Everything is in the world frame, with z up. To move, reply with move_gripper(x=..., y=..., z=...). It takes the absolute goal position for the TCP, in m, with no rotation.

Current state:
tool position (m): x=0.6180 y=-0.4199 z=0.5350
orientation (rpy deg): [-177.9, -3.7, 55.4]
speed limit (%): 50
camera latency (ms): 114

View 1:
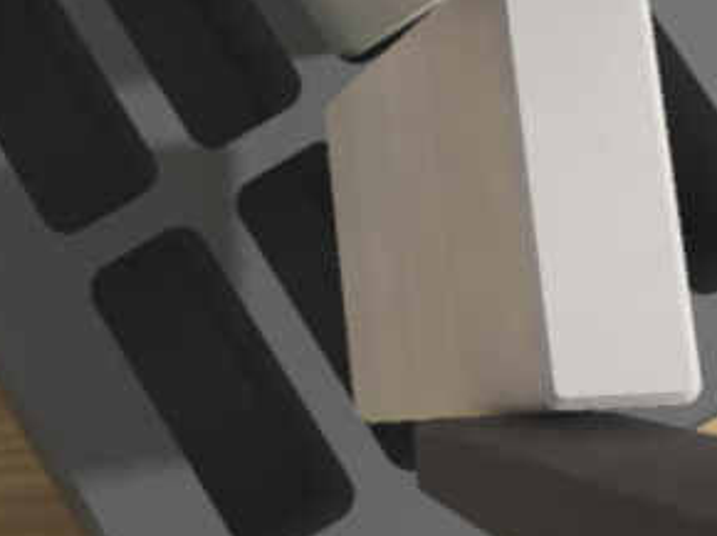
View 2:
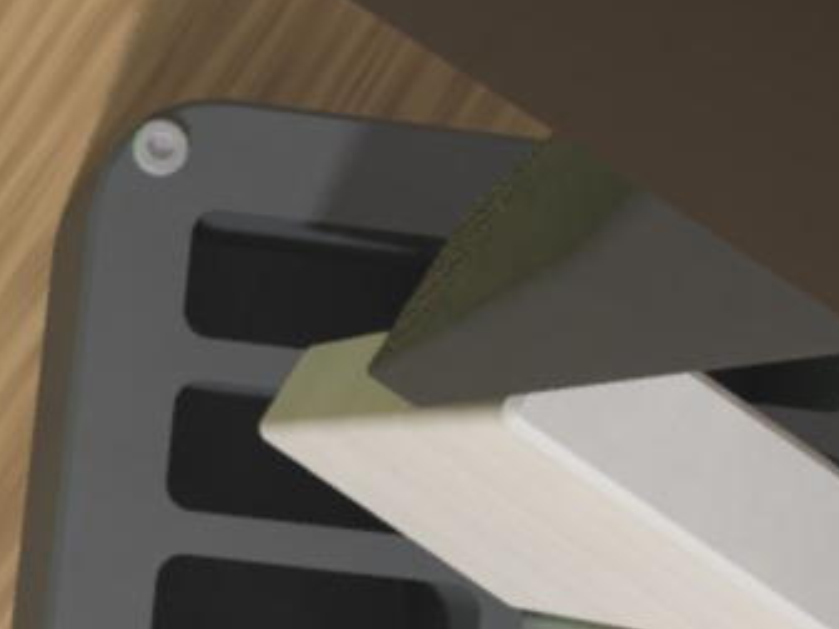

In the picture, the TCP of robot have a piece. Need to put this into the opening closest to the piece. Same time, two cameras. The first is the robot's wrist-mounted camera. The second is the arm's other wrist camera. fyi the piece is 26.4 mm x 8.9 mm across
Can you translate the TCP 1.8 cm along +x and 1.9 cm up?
move_gripper(x=0.6360, y=-0.4199, z=0.5540)
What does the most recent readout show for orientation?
[-177.9, -3.7, 55.4]
